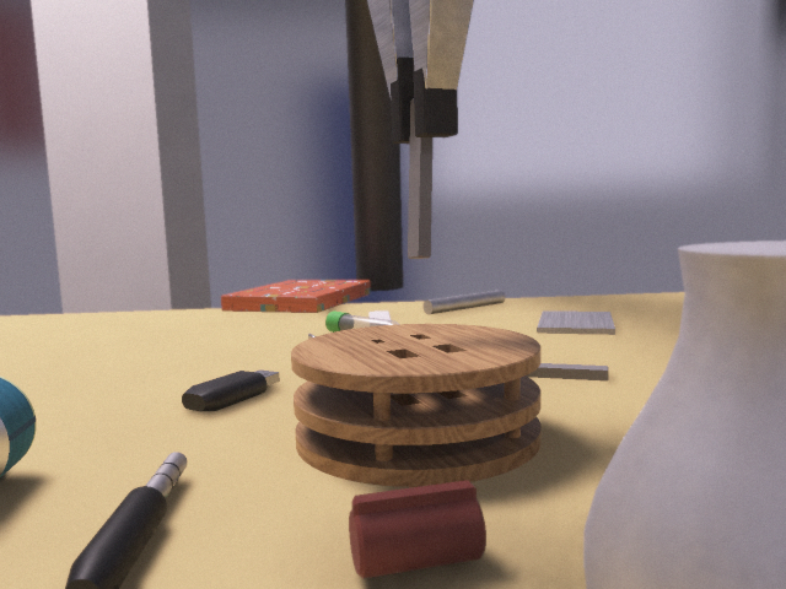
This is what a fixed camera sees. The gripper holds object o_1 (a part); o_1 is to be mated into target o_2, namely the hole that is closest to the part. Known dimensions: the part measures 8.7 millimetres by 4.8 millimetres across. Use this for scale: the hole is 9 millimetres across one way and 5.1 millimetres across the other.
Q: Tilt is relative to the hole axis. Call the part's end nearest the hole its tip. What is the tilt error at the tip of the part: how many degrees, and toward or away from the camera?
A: 8° toward the camera
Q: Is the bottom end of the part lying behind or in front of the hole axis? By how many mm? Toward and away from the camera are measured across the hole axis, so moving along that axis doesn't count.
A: Hard to tell from this view: somewhere between 9.0 mm in front and 2.0 mm behind. A closer look or another angle would help.
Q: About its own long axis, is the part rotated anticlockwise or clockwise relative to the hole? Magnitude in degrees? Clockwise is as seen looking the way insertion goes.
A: 3° anticlockwise
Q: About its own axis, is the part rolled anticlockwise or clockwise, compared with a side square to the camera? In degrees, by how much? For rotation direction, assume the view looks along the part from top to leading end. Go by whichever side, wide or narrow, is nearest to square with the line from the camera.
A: 26° anticlockwise
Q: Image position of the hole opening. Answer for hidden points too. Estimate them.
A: (420, 336)
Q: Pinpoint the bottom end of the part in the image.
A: (418, 258)
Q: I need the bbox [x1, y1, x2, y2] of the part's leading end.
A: [409, 257, 428, 259]
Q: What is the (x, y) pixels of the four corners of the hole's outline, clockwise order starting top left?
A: (409, 335), (421, 334), (432, 338), (419, 339)
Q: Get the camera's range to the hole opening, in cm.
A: 23.0 cm
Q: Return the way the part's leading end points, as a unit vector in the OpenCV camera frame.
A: [-0.02, 1.00, 0.00]
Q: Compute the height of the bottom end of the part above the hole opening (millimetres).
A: 28.4
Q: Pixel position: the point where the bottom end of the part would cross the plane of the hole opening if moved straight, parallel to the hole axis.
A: (421, 337)
